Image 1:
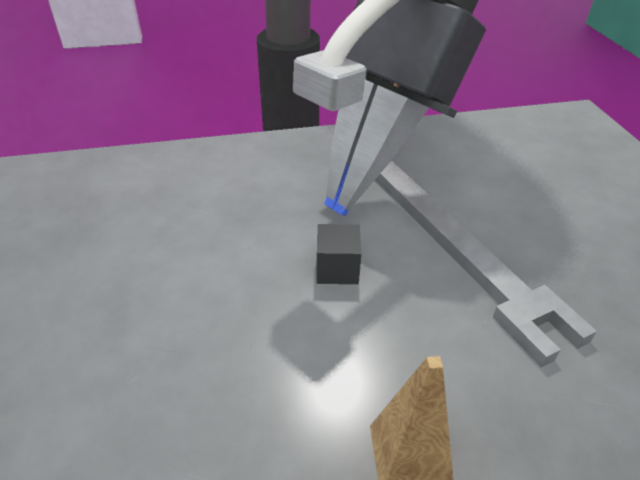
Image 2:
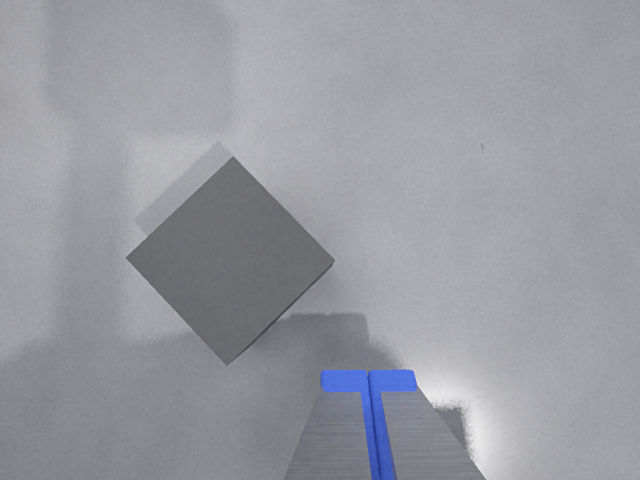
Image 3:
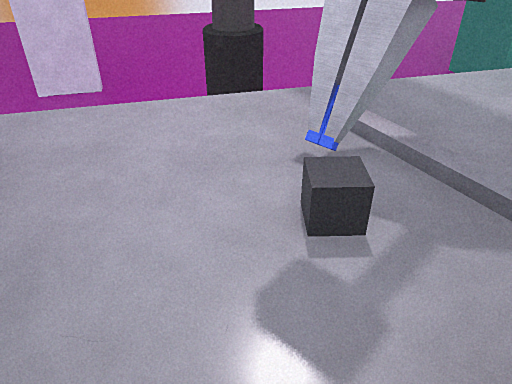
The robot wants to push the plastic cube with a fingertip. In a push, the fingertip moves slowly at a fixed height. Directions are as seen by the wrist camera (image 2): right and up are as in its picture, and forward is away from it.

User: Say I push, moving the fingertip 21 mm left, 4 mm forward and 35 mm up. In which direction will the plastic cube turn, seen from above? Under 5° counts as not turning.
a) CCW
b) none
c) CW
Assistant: a

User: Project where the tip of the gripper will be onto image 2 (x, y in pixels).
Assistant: (278, 231)

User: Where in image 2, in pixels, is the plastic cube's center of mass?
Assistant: (242, 262)

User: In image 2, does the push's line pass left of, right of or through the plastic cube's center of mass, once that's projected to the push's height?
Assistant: Right of it

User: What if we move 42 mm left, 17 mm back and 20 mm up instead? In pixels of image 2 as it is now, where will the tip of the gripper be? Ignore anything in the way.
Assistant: (162, 307)

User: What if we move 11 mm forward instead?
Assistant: (362, 368)
